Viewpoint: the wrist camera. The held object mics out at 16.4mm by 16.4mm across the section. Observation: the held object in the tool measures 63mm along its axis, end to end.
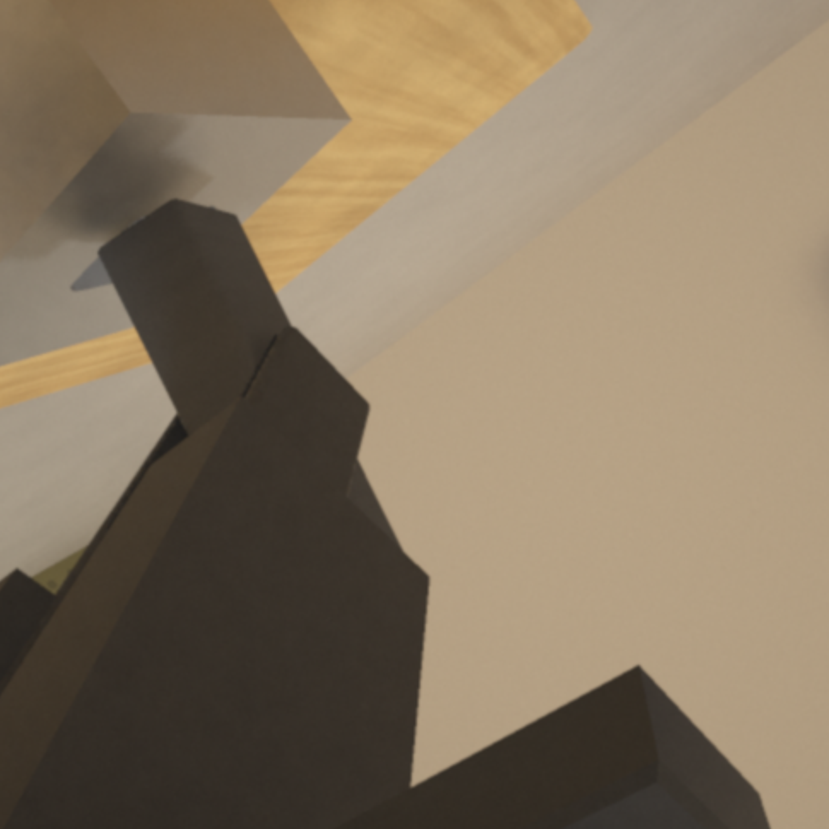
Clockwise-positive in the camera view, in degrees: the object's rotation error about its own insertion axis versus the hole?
9°

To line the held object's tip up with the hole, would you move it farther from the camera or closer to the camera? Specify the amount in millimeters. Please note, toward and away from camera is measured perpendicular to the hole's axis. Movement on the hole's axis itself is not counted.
farther, 12.5 mm

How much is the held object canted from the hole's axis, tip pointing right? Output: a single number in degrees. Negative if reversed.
10

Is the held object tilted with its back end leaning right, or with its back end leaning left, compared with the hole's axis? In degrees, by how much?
left, 10°

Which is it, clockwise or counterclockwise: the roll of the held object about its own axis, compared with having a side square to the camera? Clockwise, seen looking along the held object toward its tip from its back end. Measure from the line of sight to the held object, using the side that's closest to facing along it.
counterclockwise

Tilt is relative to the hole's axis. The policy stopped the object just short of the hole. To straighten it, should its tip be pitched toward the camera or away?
Its tip should be pitched toward the camera.

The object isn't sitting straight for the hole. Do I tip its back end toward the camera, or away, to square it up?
Away

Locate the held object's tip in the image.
[168, 230]

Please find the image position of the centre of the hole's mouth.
[146, 248]

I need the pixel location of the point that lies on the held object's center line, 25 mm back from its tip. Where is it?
[240, 374]

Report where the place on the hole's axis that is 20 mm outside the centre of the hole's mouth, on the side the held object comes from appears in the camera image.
[219, 346]

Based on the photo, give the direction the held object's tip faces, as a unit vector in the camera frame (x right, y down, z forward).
[-0.44, -0.90, -0.02]

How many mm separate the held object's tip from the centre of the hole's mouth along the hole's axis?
3.4 mm

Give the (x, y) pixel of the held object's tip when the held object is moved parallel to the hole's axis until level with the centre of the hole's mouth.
[154, 212]

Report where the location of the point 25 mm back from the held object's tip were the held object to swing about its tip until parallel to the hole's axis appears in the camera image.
[266, 362]
